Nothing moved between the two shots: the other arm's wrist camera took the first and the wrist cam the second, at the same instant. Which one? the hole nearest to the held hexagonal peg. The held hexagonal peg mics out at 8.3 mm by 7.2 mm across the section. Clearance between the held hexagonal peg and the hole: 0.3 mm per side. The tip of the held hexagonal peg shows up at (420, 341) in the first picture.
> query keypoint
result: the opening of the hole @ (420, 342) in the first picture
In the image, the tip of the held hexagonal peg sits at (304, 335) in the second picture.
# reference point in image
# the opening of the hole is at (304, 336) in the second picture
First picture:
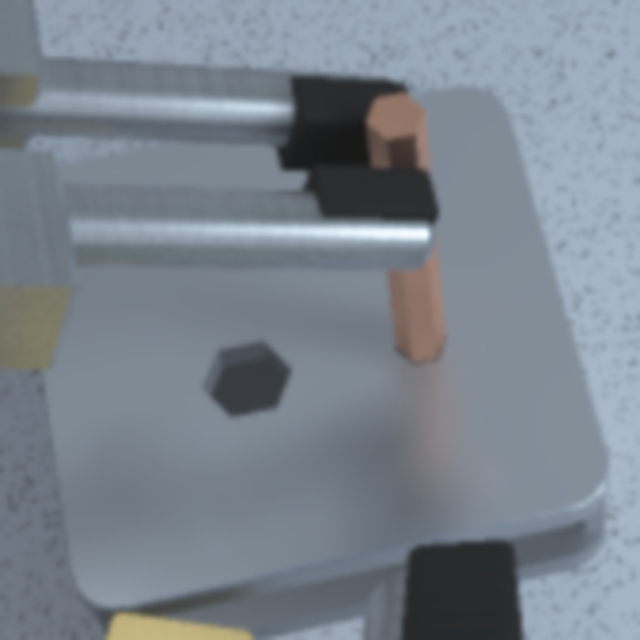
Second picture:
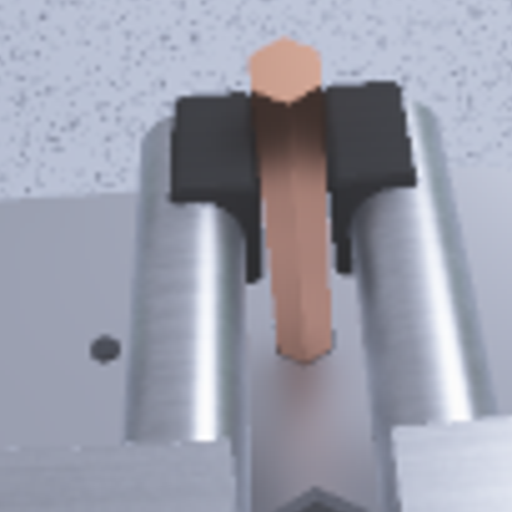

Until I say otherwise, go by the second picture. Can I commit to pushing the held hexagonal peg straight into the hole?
Yes. It's lined up and straight, so slide it straight in.
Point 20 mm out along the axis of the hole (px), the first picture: (413, 275)
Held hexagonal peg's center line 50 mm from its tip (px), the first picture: (400, 160)
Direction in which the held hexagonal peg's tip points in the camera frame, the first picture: [-0.01, 0.48, 0.88]
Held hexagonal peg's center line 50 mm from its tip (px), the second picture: (289, 126)
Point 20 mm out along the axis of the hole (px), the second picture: (299, 264)
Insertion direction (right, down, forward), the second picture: [0.06, 0.61, 0.79]
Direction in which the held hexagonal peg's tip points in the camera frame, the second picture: [0.06, 0.62, 0.79]
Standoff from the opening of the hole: 0.2 mm
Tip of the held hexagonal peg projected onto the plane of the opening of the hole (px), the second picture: (304, 336)
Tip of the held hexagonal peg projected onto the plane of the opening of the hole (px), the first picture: (420, 342)
